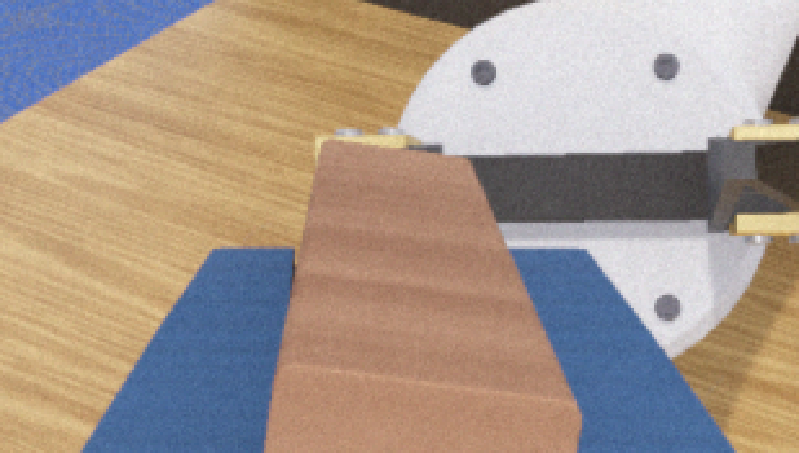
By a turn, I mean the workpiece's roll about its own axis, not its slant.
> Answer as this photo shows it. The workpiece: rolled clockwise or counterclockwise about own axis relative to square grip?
clockwise
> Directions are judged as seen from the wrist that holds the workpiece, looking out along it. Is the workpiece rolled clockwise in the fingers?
yes
